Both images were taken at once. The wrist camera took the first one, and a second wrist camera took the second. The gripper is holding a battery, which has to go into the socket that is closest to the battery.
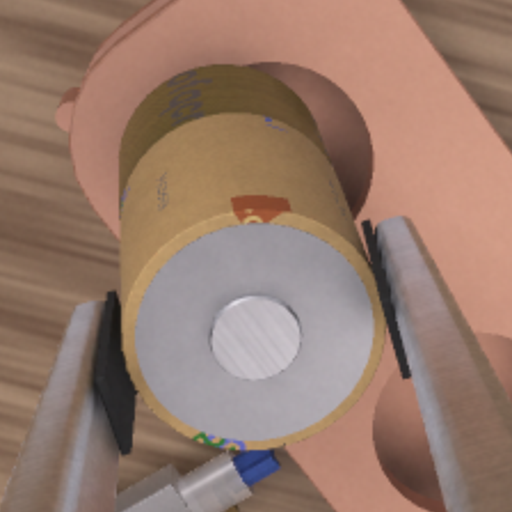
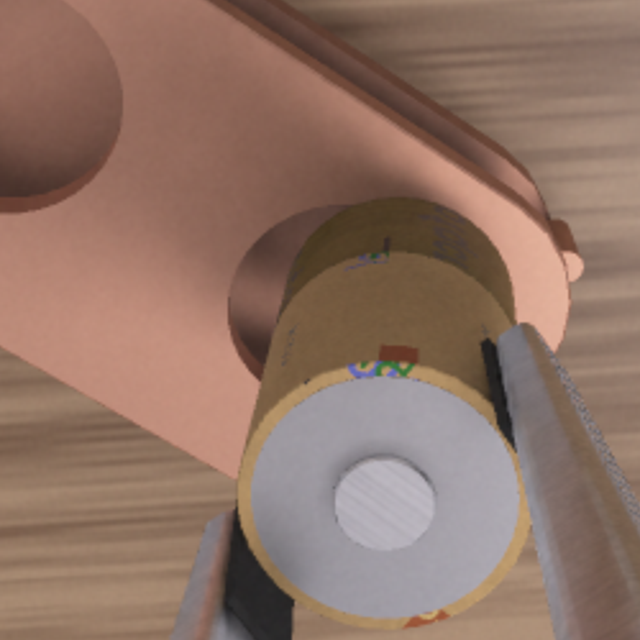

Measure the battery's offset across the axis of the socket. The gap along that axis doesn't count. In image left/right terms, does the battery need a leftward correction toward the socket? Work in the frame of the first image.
No
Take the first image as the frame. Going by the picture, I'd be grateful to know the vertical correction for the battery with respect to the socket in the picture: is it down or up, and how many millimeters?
Down, 0.9 mm
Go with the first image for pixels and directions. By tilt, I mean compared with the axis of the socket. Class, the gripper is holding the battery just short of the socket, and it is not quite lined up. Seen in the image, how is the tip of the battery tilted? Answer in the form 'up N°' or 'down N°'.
up 7°
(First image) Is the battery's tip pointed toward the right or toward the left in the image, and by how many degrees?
Toward the left, 3°
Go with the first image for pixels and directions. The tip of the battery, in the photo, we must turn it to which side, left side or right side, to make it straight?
right
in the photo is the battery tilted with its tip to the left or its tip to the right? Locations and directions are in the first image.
left
